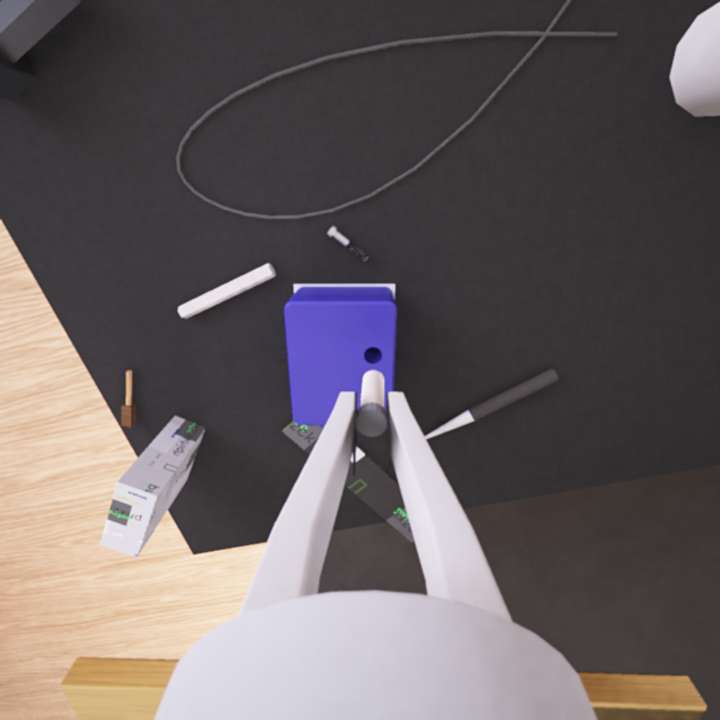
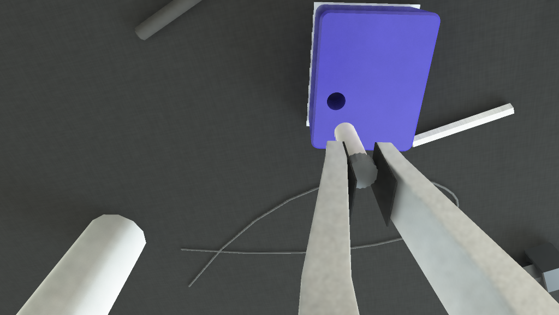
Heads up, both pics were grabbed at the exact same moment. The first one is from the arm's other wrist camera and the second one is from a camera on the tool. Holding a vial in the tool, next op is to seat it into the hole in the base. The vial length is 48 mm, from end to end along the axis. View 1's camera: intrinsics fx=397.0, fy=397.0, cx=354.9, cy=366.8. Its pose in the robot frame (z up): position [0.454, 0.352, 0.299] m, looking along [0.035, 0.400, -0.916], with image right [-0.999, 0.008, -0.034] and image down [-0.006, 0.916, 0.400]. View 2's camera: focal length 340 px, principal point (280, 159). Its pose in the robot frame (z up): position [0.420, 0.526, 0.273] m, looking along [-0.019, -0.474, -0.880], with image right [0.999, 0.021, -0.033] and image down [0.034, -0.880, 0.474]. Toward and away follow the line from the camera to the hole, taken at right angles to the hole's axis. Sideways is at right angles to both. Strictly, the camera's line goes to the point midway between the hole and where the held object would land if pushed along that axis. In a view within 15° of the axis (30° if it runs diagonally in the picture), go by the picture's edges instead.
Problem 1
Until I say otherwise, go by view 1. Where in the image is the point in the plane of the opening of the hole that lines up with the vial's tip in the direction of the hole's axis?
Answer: (373, 351)
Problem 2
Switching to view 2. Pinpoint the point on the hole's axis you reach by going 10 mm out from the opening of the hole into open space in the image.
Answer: (337, 106)
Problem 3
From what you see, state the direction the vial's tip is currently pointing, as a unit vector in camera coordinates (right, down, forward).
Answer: [0.01, -0.47, 0.88]
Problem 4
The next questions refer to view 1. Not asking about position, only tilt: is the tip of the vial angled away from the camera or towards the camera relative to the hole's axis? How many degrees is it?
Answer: 0 deg
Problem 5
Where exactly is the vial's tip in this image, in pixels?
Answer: (373, 379)
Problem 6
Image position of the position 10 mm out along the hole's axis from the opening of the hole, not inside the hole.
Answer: (373, 361)
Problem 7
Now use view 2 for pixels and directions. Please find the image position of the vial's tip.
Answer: (344, 131)
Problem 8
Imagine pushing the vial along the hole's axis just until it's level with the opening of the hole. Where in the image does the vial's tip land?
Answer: (335, 105)
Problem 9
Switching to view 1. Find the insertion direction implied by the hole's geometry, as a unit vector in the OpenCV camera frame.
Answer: [0.03, -0.40, 0.92]
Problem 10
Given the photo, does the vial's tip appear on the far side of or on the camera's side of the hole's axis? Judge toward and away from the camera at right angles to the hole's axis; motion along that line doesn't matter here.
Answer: camera's side
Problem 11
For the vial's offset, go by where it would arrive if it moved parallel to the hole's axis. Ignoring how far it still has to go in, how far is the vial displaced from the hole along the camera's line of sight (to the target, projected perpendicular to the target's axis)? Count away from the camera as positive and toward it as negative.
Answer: -3.1 mm
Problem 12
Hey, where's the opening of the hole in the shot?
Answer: (373, 355)
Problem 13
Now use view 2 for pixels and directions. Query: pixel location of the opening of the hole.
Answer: (336, 101)
